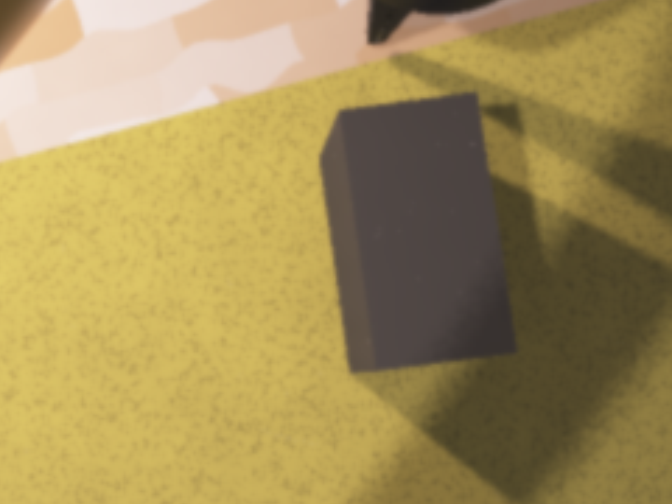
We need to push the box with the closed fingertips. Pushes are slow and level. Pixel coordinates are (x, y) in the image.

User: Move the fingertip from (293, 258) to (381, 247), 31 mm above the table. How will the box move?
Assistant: It slides along with almost no turn.
